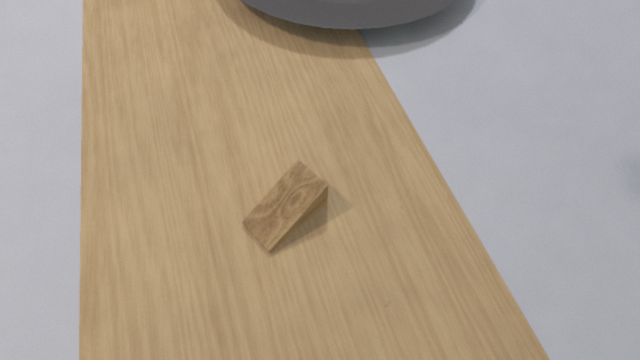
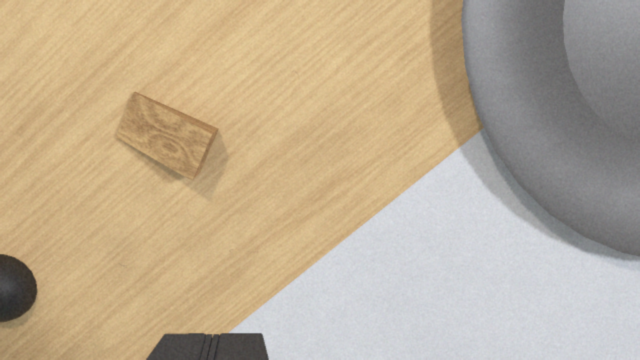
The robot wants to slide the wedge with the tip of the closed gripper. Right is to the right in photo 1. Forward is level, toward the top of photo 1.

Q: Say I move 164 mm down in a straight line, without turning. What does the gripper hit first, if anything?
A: The table
